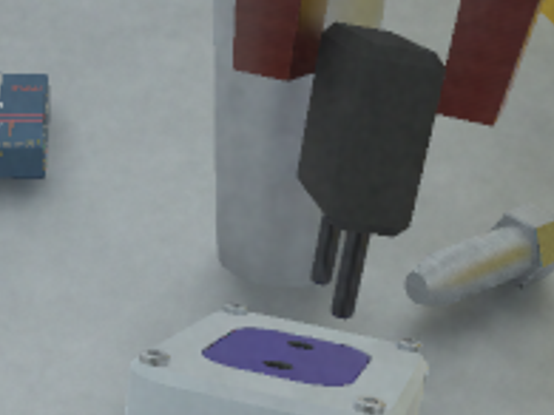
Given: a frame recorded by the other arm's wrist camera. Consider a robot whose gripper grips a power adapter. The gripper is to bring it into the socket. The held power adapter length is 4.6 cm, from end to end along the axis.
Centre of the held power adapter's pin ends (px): (330, 298)
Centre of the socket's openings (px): (290, 354)
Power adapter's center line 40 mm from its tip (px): (375, 74)
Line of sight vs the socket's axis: 76°
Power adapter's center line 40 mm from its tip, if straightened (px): (370, 72)
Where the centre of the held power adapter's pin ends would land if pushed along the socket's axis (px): (319, 359)
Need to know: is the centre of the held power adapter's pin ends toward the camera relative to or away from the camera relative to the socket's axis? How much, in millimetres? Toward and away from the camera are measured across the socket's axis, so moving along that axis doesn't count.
Unclear from this view: somewhere between 5.0 mm toward and 5.0 mm away. A closer look or another angle would help.
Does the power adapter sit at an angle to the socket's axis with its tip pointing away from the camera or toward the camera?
Away
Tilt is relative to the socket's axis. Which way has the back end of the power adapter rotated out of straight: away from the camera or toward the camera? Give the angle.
Toward the camera, 6°
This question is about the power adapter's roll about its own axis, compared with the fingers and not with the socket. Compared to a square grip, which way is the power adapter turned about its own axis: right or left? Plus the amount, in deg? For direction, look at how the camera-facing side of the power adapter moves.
Right, 25°
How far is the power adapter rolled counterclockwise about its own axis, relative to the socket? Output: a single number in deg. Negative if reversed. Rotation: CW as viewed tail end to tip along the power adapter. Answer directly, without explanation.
25
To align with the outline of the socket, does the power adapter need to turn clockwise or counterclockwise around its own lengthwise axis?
Clockwise
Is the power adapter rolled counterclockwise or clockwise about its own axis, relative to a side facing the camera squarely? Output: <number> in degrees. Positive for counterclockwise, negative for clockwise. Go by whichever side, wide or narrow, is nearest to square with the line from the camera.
16
